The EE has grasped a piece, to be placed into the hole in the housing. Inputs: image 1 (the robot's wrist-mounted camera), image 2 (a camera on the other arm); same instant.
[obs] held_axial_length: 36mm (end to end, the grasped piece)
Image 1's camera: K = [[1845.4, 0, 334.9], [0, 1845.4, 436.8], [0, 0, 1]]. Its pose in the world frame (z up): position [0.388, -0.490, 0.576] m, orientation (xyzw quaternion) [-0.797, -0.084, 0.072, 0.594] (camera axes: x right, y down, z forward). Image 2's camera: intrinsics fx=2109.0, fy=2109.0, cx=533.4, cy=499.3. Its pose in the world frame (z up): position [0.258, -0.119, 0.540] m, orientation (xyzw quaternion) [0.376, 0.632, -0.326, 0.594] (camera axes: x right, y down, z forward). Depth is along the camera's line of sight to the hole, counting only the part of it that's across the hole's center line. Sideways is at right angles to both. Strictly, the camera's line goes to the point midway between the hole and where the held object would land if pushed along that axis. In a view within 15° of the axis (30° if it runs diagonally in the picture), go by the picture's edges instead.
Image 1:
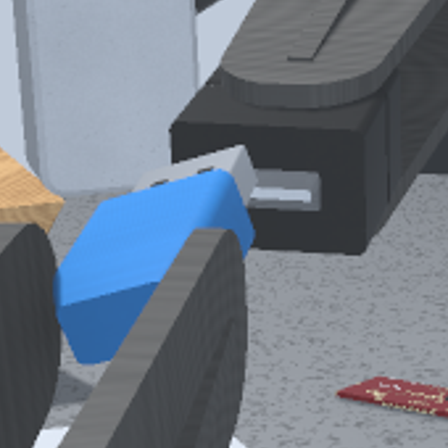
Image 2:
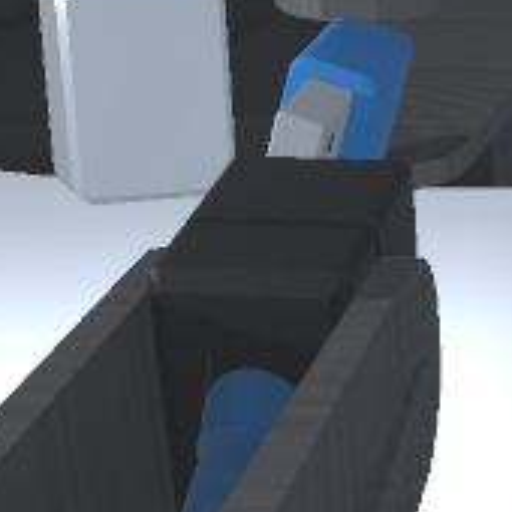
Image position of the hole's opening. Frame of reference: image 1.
(268, 189)

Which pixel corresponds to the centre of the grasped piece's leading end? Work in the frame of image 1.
(200, 176)

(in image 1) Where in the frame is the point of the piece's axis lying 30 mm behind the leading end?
(135, 297)

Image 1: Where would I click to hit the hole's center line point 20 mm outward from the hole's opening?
(223, 260)

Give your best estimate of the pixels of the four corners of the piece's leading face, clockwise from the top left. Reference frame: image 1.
(142, 172), (244, 143), (259, 181), (157, 209)

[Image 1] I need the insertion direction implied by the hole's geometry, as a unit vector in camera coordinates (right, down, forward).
[0.21, -0.49, 0.84]

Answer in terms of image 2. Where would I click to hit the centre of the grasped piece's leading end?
(285, 180)

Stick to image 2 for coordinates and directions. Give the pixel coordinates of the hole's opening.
(329, 286)

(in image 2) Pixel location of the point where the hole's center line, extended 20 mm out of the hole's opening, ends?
(378, 197)

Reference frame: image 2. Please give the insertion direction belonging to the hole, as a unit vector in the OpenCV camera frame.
[-0.15, 0.50, -0.85]

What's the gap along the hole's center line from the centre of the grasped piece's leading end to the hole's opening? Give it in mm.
15.0 mm

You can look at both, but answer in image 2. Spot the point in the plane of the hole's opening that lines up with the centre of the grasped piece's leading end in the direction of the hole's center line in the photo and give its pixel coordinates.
(241, 245)

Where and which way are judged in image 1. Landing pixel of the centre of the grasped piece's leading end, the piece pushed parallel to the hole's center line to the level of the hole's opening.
(236, 127)

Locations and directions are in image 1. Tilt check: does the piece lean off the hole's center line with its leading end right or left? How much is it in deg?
Left, 4.0°

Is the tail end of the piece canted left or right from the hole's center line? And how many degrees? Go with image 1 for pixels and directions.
Right, 4.0°

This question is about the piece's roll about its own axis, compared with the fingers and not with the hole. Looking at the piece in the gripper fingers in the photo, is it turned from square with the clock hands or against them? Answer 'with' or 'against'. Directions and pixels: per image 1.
against

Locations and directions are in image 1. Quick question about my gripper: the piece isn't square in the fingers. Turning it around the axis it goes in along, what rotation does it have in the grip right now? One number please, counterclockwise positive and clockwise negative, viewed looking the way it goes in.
17.4°

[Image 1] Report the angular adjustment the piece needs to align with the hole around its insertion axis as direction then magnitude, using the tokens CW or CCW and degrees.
CW 17.4

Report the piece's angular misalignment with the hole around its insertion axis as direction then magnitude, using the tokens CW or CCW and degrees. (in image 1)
CCW 17.4

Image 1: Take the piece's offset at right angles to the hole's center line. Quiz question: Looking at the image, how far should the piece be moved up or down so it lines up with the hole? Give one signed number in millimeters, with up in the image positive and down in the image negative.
-7.3 mm

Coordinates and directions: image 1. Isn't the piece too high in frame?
Yes

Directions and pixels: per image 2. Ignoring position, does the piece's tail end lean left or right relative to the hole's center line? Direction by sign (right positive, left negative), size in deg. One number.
+2.1

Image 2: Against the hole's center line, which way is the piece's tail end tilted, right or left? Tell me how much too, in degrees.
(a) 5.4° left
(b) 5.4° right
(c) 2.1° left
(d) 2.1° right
d
